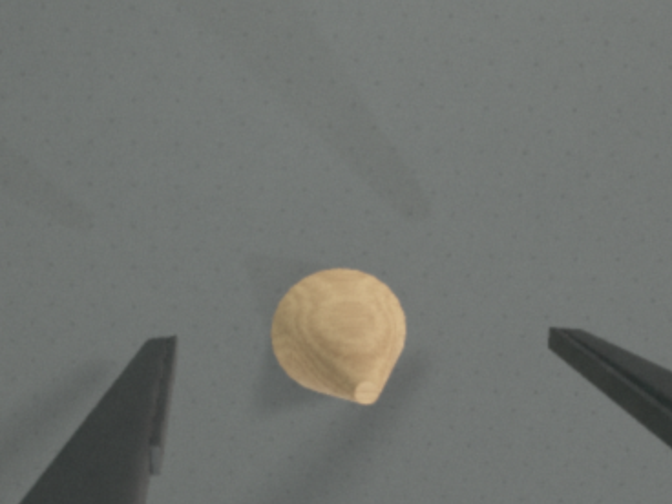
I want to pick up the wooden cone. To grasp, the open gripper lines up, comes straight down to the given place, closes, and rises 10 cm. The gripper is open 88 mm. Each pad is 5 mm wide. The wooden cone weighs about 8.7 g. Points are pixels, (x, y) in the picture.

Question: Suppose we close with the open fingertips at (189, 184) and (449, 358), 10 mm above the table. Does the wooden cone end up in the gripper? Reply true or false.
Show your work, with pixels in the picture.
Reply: Way in: clear.
The fingers overlap it by 4 mm from their tips.
They only catch its edge, so the first finger pushes it aside.
Answer: false
